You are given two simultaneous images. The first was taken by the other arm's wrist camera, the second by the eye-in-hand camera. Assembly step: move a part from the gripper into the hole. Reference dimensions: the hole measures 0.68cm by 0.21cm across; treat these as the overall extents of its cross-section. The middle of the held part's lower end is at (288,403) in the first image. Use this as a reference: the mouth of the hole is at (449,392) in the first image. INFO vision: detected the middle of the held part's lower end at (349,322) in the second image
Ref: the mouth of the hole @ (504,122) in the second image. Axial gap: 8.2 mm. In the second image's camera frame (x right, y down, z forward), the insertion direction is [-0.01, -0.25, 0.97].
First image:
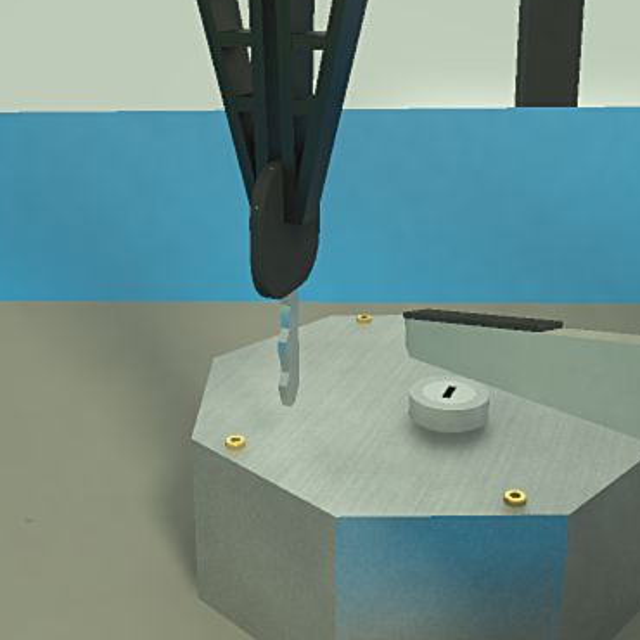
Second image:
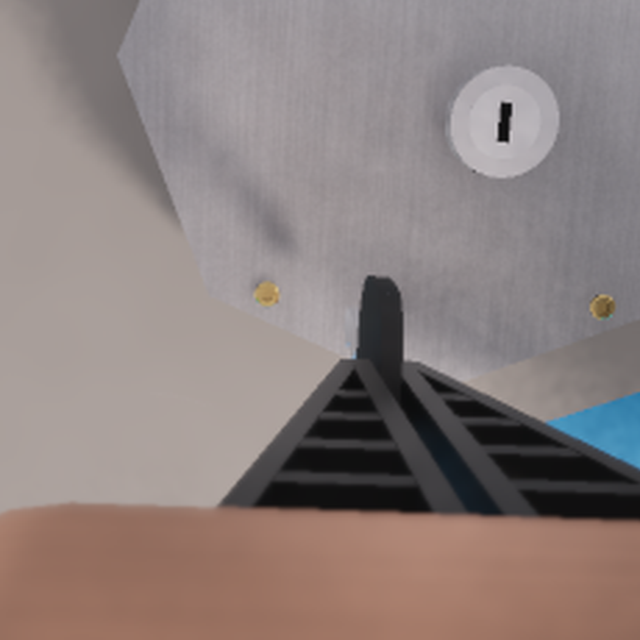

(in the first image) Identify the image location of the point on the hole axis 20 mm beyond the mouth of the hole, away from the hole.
(451,313)
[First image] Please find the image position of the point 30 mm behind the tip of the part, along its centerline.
(287,269)
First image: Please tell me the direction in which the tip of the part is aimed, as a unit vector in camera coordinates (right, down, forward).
[-0.01, 0.96, 0.27]
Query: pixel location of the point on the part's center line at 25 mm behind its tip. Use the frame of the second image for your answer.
(365,354)
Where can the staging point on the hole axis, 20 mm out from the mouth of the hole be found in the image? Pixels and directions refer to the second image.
(533,125)
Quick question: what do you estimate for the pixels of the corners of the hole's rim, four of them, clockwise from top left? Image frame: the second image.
(500,102), (512,102), (508,142), (496,142)
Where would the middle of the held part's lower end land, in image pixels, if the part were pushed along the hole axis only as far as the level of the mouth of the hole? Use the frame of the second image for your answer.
(345,314)
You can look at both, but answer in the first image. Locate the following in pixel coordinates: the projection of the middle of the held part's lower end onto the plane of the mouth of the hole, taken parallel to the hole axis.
(289,438)
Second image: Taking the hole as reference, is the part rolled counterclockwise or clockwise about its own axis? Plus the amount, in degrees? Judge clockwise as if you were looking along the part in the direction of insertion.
0.0°
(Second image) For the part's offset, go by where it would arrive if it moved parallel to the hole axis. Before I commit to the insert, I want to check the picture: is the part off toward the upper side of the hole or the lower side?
It's off toward the lower side in the picture.
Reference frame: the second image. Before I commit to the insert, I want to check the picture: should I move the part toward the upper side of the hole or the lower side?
Move it toward the upper side in the picture.
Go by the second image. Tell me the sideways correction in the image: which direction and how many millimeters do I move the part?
Right, 27.1 mm
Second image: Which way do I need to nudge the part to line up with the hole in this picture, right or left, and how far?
Right, 27.1 mm
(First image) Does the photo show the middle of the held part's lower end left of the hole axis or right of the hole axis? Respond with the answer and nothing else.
left
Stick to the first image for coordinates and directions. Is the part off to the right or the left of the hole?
It's off to the left.
